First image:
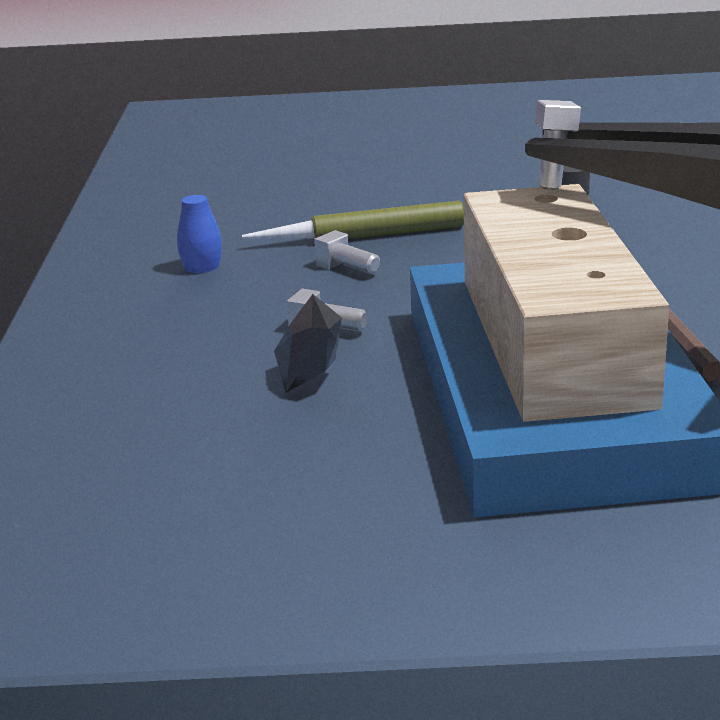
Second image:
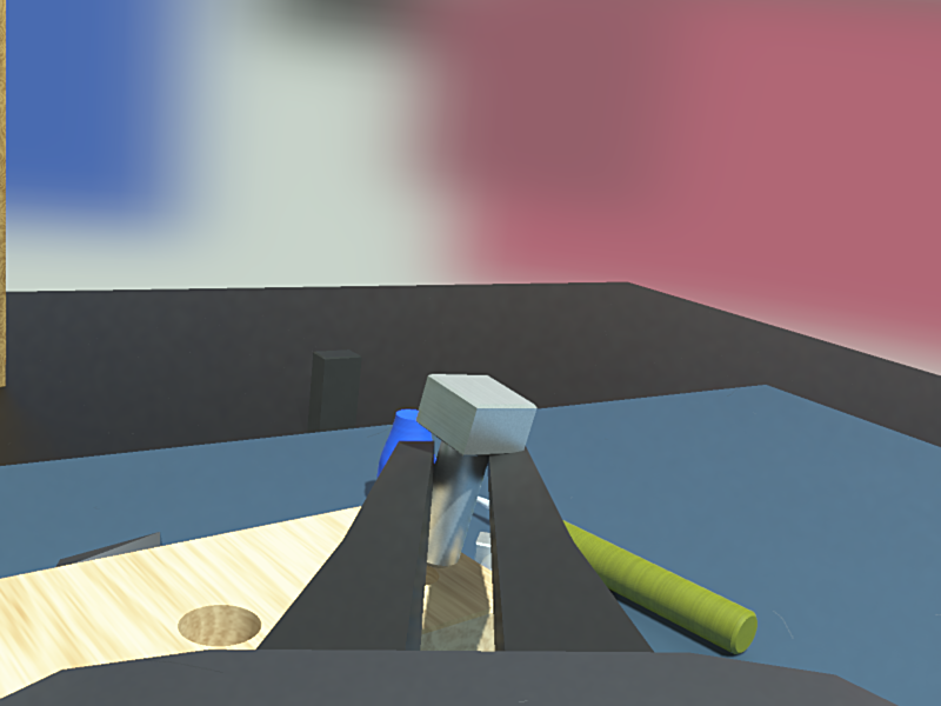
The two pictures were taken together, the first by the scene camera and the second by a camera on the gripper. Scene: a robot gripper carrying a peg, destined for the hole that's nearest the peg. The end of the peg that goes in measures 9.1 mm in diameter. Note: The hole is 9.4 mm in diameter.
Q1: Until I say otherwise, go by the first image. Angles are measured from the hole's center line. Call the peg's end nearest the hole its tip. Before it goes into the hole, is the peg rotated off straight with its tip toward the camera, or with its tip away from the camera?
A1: It's rotated with its tip toward the camera.
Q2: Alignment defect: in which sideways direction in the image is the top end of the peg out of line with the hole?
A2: Right
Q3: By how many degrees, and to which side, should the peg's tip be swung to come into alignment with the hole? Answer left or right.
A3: 5 degrees, right
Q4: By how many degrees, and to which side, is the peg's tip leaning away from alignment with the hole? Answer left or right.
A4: 5 degrees, left
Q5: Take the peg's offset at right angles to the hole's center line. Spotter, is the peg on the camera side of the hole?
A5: No
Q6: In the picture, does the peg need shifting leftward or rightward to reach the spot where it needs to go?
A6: It needs shifting leftward.
